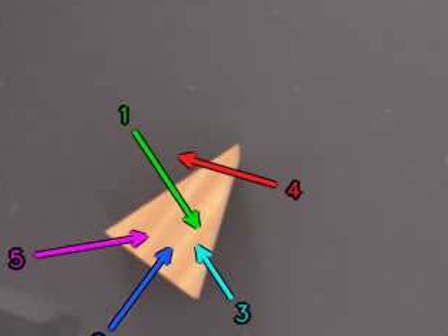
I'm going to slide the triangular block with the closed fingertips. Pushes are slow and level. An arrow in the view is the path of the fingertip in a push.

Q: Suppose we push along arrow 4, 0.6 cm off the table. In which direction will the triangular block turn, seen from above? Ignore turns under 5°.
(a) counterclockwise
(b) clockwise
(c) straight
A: a
